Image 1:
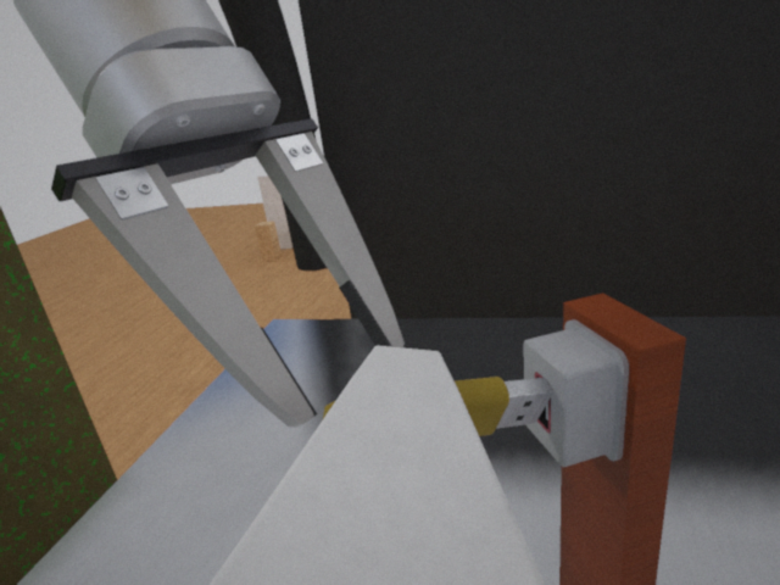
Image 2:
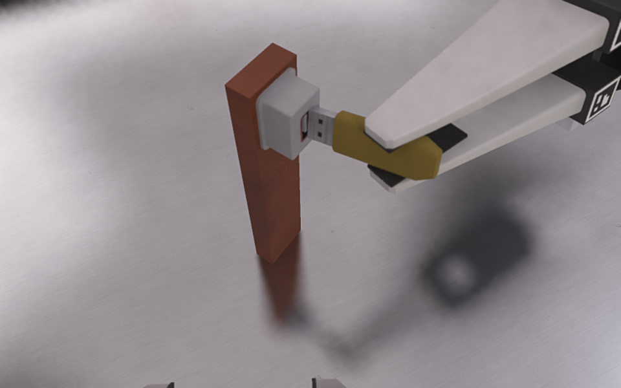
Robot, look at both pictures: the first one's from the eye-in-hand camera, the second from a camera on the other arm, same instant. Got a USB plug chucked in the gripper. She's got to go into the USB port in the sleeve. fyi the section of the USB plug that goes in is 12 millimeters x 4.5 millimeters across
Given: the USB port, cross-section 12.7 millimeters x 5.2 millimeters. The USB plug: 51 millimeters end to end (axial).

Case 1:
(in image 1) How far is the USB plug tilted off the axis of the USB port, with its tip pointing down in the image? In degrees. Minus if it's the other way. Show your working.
Tip at (540, 400)
10 mm back along its center line: (503, 405)
If it were straight, that would be at (501, 411)
The difference has a component of 5.7 px up in the image
At about 4.48 px/mm, that's 5.7 / 4.48 = 1.3 mm
Its rear end leans asin(1.3 / 10) = 7° that way, so its tip points down in the image
Answer: 7

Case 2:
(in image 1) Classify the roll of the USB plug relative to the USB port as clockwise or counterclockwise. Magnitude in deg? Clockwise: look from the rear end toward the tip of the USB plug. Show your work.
Across its tip, its midline runs from (536, 393) to (544, 408)
Matched to the USB port, that would run from (535, 395) to (545, 405)
So it's rolled about 21° clockwise
Answer: 21 deg clockwise

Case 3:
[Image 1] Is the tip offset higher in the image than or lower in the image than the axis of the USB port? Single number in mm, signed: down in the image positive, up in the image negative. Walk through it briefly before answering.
Tip at (540, 400), USB port at (542, 402)
Gap along the axis ≈ 1.4 mm
Pushed straight in, it lands at (545, 399)
Its miss has a component of 2.5 px up in the image
Scale that way ≈ 4.35 px/mm
Offset = 2.5 / 4.35 = 0.6 mm
Answer: -0.6

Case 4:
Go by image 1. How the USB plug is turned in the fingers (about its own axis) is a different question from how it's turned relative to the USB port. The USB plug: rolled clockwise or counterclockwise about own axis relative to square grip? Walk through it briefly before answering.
Across its tip, its midline runs from (536, 393) to (544, 408)
Square in the fingers, that would run from (535, 395) to (545, 405)
So it's rolled about 21° clockwise
Answer: Clockwise

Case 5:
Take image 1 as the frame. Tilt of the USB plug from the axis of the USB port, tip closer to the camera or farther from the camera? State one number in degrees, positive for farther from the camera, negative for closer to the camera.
9
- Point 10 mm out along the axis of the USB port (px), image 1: (504, 413)
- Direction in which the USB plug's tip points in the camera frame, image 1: [0.95, -0.04, 0.31]
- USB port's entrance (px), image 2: (306, 125)
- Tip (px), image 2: (311, 121)
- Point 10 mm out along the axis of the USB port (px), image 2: (327, 137)
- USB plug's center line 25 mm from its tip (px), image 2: (368, 141)
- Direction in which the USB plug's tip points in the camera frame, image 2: [-0.82, -0.34, 0.46]
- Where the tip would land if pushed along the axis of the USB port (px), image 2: (308, 120)
